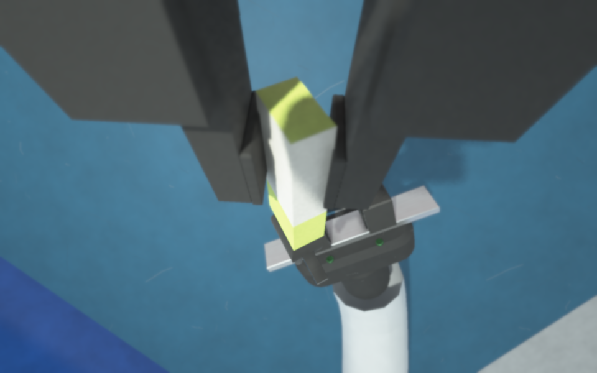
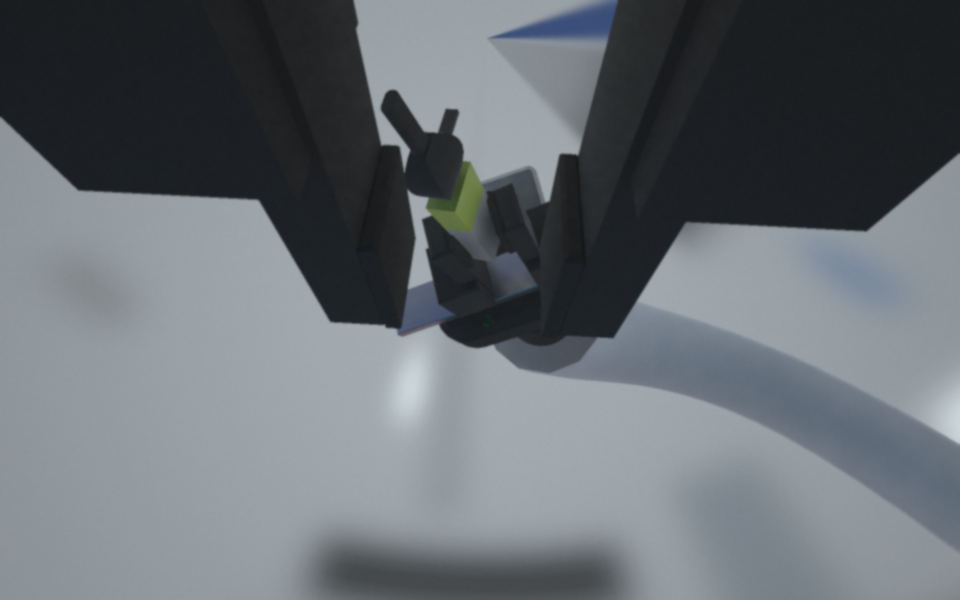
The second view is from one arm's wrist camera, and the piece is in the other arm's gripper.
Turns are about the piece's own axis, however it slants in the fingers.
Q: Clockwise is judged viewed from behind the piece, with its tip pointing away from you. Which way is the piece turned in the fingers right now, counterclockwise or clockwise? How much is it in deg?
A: counterclockwise, 30.5 deg

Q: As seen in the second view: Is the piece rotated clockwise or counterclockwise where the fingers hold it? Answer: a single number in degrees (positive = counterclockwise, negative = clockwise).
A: -30.5

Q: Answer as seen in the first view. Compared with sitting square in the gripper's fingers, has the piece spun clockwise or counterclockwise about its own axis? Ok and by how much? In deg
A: counterclockwise, 30.5 deg
